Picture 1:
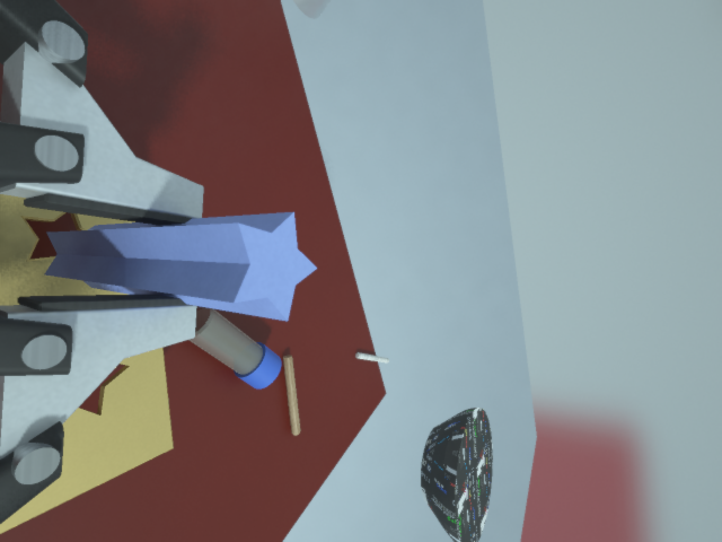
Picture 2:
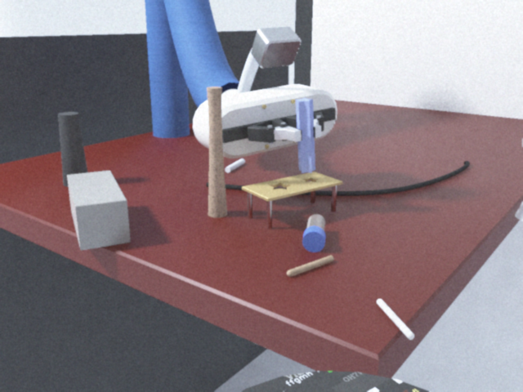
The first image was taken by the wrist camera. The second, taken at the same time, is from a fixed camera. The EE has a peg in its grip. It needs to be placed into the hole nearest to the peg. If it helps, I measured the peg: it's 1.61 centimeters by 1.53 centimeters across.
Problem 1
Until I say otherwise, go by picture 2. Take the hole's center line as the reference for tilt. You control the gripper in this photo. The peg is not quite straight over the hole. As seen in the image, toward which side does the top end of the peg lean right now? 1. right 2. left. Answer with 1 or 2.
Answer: 2
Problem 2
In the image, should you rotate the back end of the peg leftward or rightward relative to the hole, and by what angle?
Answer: Rightward, 4°
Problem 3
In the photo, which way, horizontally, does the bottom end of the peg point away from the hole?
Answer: Right
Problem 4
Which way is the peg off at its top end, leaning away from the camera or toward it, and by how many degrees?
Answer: Toward the camera, 3°
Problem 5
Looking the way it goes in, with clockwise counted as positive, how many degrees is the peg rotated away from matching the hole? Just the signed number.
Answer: +7
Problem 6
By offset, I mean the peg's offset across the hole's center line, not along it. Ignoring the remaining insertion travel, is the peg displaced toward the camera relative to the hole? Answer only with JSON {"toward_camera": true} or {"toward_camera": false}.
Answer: {"toward_camera": true}
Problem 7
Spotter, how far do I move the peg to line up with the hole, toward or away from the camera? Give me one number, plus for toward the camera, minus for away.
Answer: -3.5 mm
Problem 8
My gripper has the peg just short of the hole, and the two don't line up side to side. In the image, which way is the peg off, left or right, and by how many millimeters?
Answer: Left, 3.8 mm
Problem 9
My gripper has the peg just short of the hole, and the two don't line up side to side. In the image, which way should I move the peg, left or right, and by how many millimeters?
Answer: Right, 3.8 mm
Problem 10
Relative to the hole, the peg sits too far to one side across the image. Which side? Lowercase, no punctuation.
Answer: left
